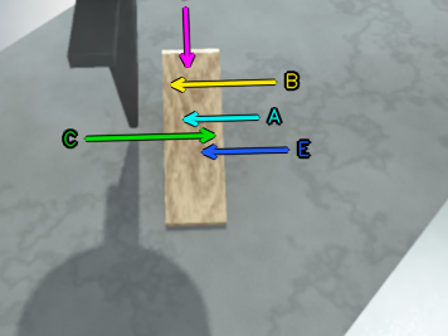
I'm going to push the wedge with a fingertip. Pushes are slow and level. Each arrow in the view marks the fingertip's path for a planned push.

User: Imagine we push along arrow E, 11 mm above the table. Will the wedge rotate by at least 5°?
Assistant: Yes.
